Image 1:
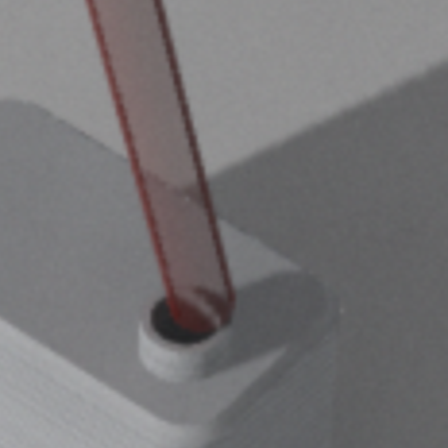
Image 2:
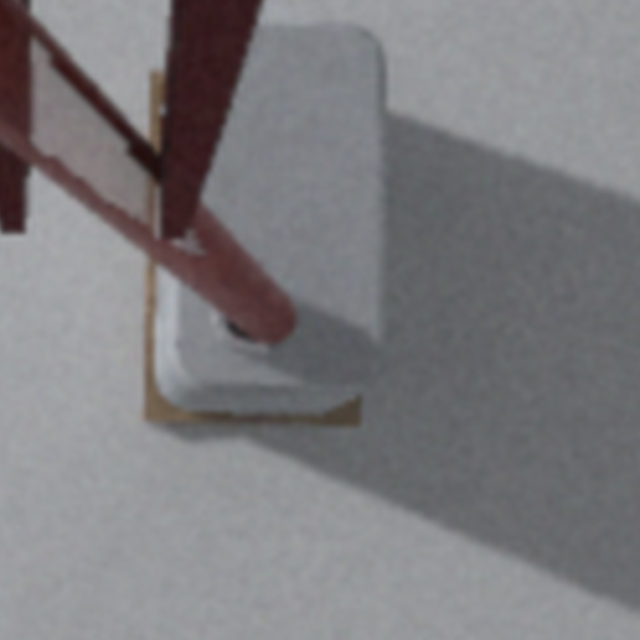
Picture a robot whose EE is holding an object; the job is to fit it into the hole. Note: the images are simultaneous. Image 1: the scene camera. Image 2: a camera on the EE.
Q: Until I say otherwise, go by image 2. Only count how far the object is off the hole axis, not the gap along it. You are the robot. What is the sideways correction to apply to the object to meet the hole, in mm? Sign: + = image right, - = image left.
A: -2.7 mm
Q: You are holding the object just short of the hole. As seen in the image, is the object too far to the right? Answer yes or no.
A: Yes
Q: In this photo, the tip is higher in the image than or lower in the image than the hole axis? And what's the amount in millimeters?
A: 0.8 mm lower
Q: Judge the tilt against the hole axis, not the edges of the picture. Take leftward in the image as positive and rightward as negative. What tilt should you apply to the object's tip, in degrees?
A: 15°
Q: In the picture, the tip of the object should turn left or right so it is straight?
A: left
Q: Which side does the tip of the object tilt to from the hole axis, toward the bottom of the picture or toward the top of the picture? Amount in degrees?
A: 0 degrees
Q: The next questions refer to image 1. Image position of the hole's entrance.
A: (185, 318)
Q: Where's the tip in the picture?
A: (203, 303)
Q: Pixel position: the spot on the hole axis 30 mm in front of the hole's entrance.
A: (191, 163)
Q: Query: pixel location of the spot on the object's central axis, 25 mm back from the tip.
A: (178, 207)
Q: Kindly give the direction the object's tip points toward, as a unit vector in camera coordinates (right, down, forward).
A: [0.09, 0.47, 0.88]
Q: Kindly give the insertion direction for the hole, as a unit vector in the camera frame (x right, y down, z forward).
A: [-0.06, 0.65, 0.76]
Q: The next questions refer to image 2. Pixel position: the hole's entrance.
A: (252, 313)
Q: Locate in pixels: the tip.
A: (270, 317)
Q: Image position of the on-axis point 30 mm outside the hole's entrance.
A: (274, 284)
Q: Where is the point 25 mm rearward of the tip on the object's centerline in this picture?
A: (245, 294)
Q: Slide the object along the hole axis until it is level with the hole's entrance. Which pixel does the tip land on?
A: (269, 318)
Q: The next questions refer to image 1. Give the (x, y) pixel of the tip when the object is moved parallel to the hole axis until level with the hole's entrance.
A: (202, 309)
